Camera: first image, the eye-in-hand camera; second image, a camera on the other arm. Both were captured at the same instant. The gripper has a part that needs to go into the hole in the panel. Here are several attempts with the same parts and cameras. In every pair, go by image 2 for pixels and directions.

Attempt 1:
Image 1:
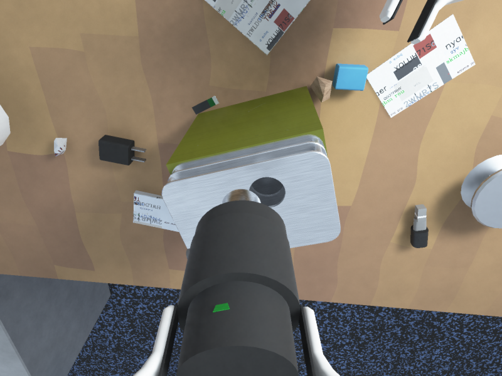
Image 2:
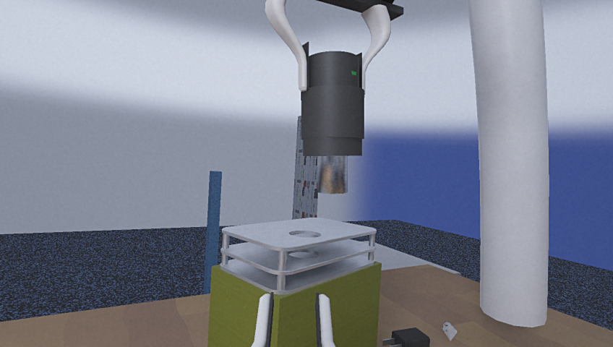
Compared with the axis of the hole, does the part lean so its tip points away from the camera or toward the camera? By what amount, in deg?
away, 2 degrees

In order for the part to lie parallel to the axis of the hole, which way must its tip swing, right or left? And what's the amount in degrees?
left, 4 degrees

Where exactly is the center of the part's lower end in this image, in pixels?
(332, 192)

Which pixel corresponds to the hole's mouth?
(305, 233)

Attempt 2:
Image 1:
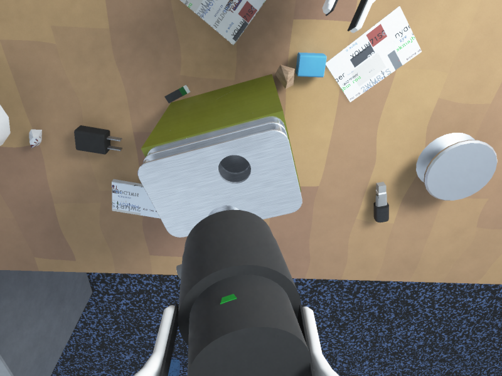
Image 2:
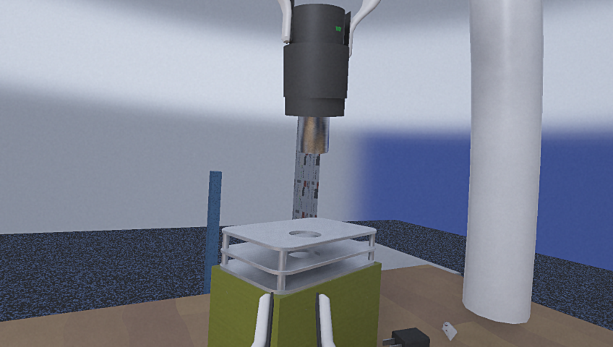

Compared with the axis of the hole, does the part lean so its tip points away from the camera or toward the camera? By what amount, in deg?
away, 12 degrees

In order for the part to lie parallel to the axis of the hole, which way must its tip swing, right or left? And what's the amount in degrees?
left, 2 degrees

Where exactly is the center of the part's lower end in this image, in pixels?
(313, 151)

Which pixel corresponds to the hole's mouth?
(305, 233)

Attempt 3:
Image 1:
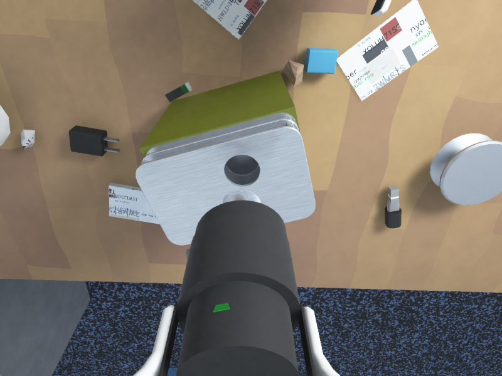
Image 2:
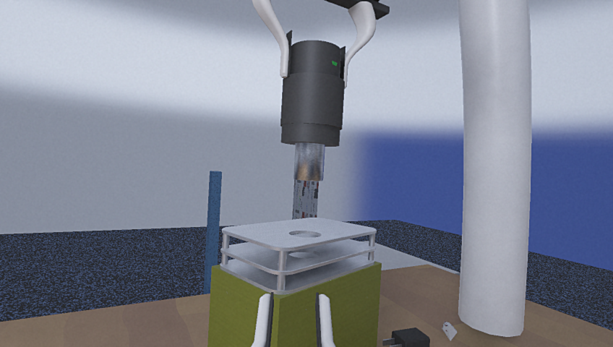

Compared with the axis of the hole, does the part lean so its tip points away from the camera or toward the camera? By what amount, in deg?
0 degrees

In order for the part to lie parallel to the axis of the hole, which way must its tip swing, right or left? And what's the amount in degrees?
0 degrees

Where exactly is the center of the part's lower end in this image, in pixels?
(308, 180)

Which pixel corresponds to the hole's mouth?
(305, 233)

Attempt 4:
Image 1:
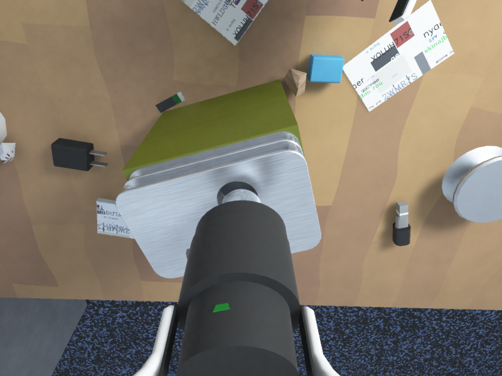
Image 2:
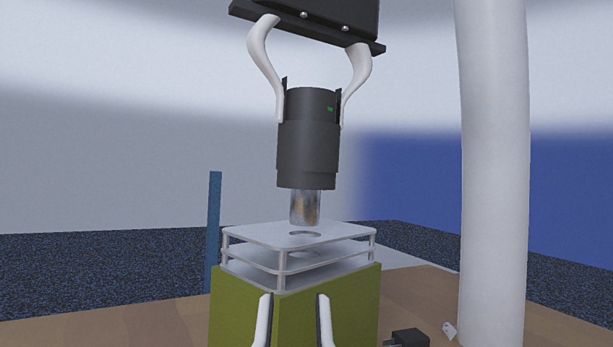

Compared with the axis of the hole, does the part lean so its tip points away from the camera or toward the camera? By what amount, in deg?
0 degrees

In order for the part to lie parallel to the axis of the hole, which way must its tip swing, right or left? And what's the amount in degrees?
0 degrees

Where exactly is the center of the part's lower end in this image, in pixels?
(303, 223)

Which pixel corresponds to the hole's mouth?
(305, 233)

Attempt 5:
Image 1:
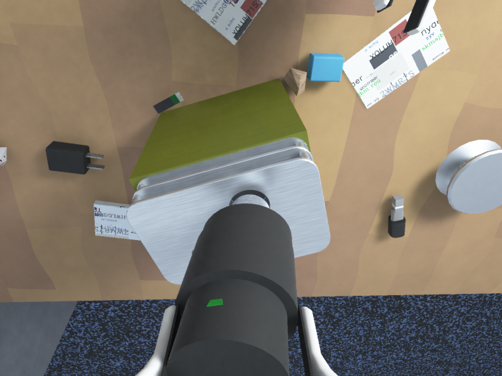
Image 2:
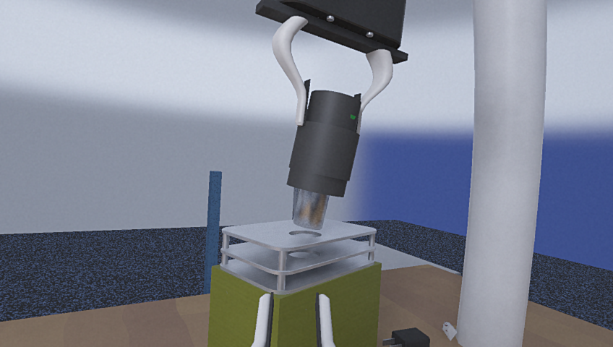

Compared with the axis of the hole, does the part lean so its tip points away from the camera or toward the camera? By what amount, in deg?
0 degrees

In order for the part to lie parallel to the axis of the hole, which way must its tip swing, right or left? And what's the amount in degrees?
right, 9 degrees

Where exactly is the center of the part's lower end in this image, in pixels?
(307, 225)

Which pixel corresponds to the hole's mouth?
(305, 233)
